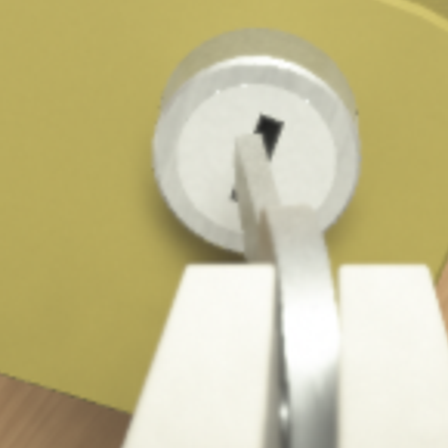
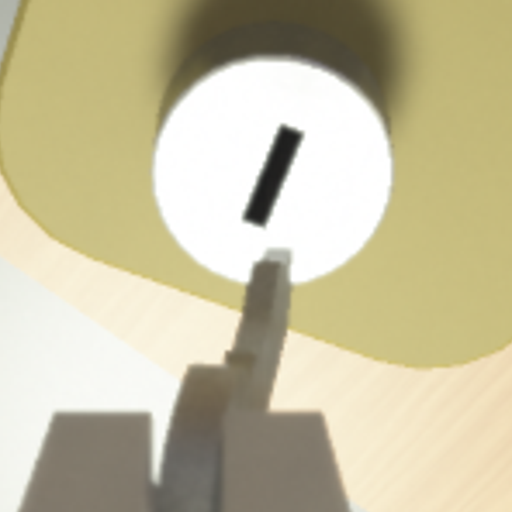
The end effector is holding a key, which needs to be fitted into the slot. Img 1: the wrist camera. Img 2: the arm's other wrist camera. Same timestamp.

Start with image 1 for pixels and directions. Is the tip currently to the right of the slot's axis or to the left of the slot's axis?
Left
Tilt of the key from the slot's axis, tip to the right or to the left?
Left
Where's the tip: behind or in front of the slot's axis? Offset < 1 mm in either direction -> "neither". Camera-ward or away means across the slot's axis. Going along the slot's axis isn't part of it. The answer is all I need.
In front
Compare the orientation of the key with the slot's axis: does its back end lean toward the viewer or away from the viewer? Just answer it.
Toward
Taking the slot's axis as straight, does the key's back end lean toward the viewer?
Yes
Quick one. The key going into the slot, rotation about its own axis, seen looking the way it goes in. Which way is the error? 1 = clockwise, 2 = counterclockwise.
2
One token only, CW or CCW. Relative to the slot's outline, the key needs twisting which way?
CW
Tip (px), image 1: [246, 170]
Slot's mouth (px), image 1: [256, 161]
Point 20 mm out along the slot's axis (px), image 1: [250, 258]
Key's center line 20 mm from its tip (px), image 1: [270, 265]
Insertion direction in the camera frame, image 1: [-0.02, -0.56, 0.83]
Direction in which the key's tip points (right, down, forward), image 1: [-0.14, -0.51, 0.85]
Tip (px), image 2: [279, 261]
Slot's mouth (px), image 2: [272, 177]
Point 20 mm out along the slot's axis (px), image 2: [271, 288]
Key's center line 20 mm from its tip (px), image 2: [243, 398]
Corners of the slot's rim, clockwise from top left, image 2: [279, 120], [307, 131], [265, 231], [238, 220]
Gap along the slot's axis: 9.2 mm
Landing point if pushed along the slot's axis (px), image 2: [279, 212]
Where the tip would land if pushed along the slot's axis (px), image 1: [249, 130]
